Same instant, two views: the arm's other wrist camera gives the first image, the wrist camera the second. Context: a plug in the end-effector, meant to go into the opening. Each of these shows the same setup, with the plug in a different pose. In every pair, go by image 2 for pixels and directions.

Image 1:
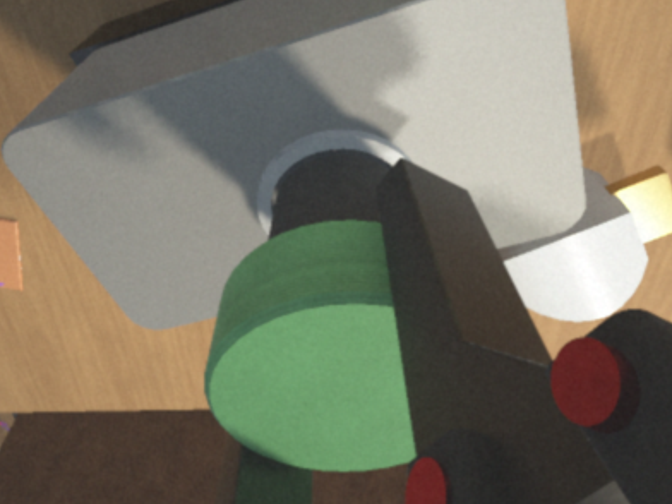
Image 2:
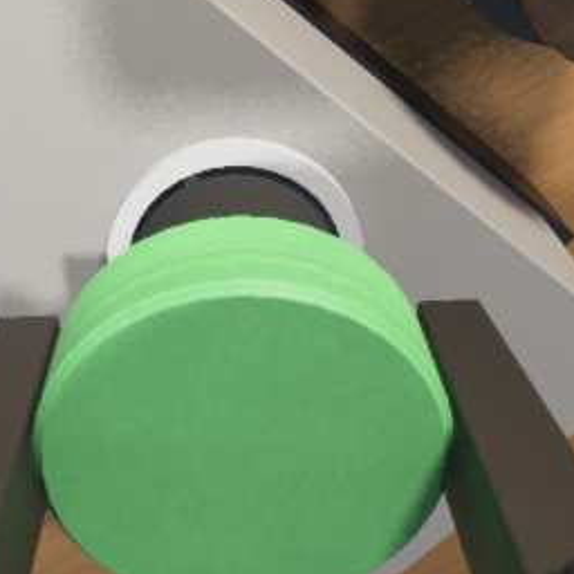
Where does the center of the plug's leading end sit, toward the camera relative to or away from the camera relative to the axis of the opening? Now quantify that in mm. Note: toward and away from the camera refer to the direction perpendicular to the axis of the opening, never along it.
0.0 mm
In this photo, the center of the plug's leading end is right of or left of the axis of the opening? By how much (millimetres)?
0.0 mm
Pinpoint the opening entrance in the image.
(235, 265)
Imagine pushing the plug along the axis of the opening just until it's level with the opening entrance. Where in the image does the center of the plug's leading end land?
(235, 265)
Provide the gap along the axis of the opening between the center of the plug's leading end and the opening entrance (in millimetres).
0.7

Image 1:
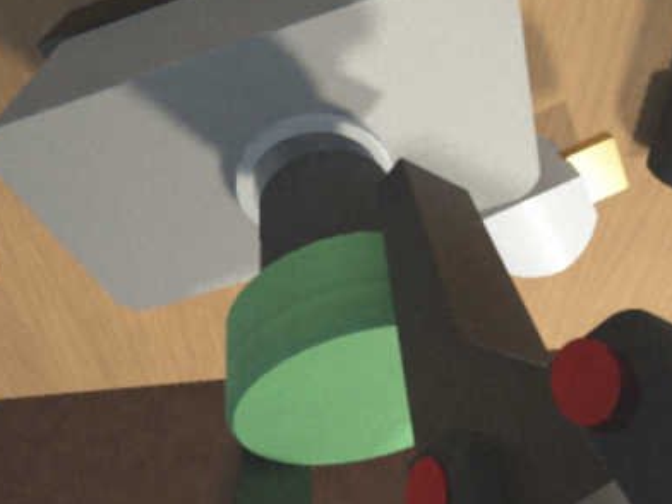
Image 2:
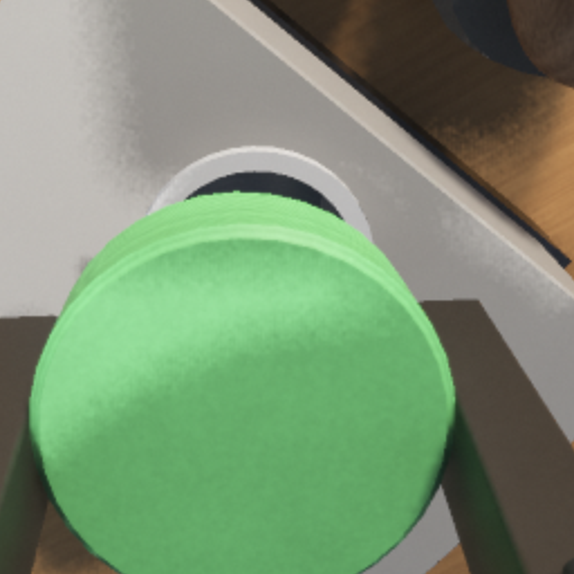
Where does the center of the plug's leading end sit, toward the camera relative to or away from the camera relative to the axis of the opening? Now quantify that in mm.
0.0 mm
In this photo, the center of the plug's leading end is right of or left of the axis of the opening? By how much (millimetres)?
3.2 mm left
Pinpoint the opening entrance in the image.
(255, 266)
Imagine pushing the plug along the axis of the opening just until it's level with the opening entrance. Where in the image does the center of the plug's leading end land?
(232, 268)
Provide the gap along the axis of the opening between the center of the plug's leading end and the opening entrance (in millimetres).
8.1

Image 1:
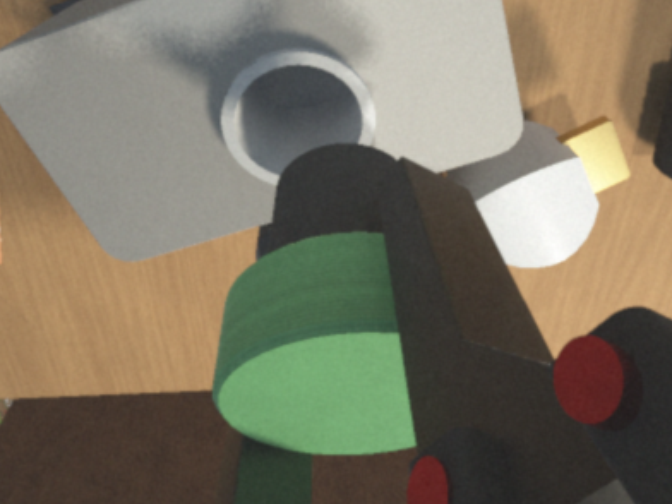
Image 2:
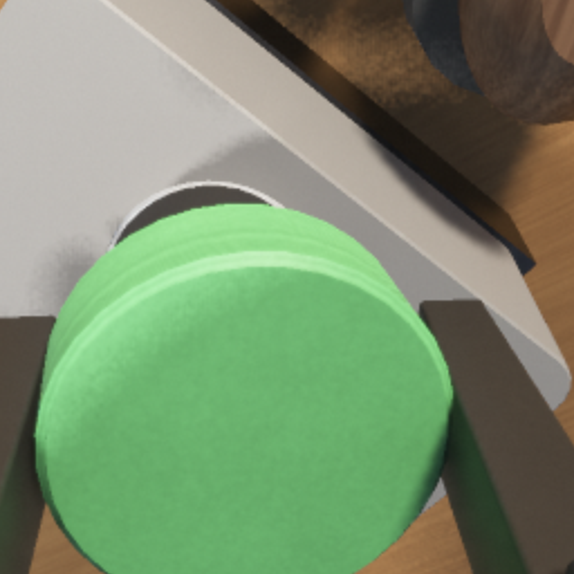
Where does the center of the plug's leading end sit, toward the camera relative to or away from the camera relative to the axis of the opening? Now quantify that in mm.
10.9 mm toward
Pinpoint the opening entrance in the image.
(211, 287)
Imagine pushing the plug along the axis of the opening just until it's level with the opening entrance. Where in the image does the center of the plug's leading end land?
(215, 224)
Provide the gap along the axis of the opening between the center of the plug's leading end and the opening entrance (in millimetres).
16.8

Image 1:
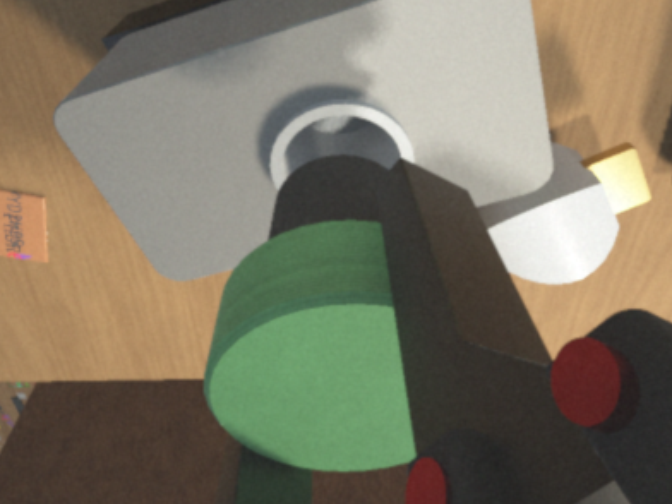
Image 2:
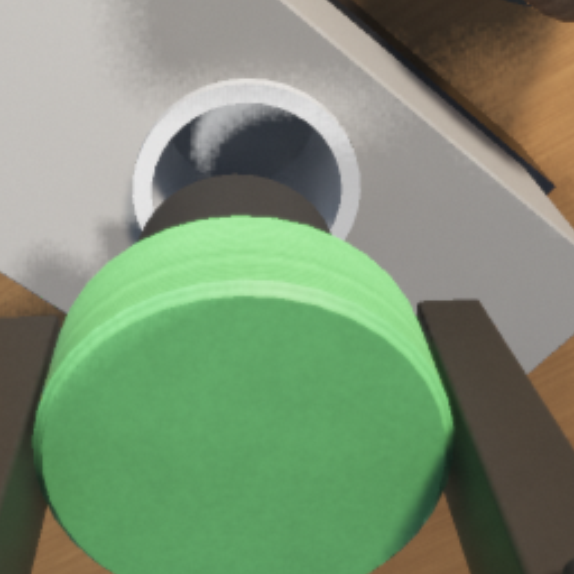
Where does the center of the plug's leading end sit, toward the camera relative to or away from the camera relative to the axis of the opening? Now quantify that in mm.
2.1 mm away
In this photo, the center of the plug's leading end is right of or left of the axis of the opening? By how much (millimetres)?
2.1 mm left
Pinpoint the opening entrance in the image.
(246, 194)
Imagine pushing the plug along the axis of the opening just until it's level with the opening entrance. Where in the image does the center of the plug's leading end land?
(233, 208)
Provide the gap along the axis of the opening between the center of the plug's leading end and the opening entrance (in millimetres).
18.3

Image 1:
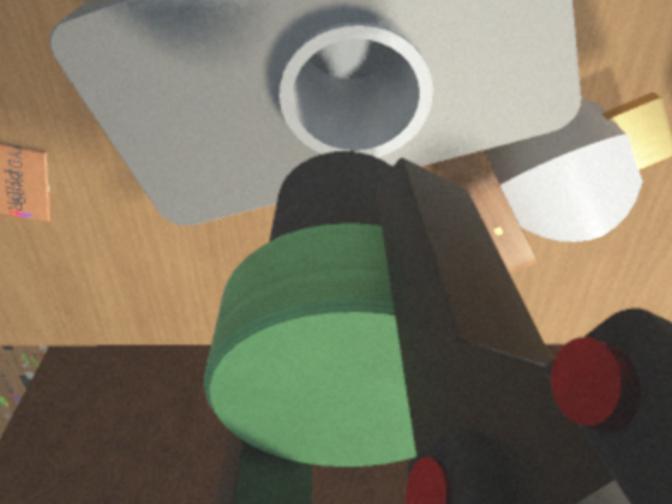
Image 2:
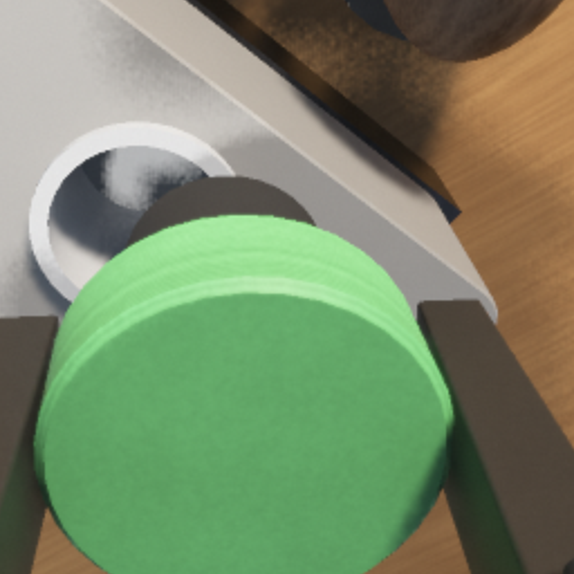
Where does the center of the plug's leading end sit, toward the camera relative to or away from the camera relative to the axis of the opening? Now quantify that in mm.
5.0 mm toward
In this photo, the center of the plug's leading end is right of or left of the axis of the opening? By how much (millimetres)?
12.1 mm right
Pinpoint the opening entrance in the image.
(140, 232)
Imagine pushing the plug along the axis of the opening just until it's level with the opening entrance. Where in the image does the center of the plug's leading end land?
(220, 204)
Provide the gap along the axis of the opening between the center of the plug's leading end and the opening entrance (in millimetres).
20.3
